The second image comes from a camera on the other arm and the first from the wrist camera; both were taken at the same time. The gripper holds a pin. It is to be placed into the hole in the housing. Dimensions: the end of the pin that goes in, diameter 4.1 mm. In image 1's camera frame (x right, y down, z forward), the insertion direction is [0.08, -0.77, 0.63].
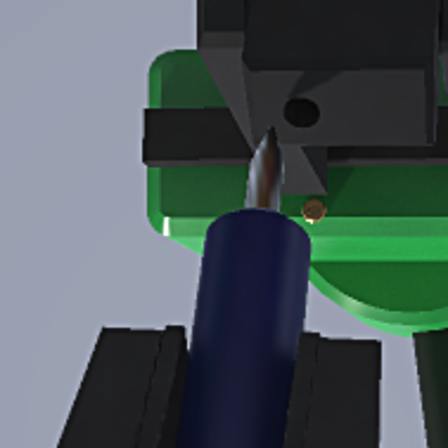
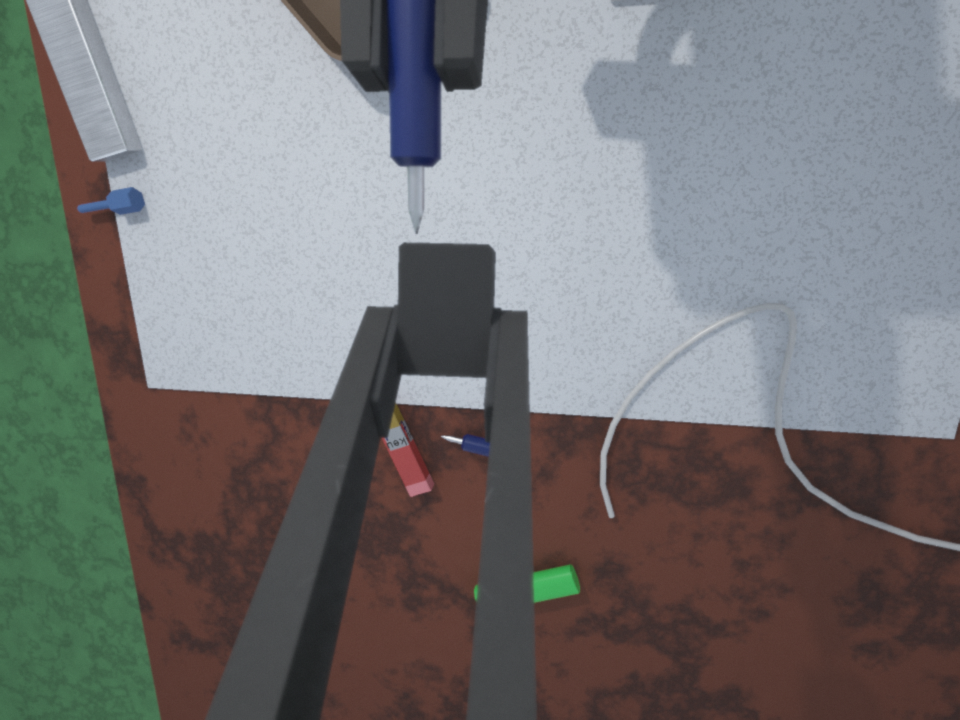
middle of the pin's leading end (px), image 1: [271, 127]
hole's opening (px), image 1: [301, 112]
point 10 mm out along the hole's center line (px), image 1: [293, 165]
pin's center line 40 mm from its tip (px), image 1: [240, 401]
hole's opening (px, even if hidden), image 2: [430, 244]
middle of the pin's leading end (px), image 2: [416, 233]
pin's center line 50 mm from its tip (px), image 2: [414, 13]
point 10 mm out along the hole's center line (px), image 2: [430, 204]
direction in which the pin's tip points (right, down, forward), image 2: [-0.02, 0.97, 0.25]
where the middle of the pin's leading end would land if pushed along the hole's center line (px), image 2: [416, 244]
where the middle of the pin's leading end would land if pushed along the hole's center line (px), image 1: [273, 114]
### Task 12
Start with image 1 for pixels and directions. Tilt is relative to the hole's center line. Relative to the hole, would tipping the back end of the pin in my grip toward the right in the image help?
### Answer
No
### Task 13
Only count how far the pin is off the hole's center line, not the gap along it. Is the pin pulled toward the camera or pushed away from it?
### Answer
pushed
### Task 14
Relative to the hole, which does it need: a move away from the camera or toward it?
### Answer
toward
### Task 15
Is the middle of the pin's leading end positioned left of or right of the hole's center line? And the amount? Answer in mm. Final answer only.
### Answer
left, 3.3 mm
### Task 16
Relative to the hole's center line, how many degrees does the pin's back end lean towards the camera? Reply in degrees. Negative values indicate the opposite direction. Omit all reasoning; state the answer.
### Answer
-8.5
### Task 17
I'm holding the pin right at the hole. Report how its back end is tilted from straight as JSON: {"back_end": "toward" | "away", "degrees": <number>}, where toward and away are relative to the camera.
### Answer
{"back_end": "away", "degrees": 8.5}
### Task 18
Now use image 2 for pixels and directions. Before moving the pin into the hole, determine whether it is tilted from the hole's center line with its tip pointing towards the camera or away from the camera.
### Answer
away
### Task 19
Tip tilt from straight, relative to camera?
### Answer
8.6° away from the camera.
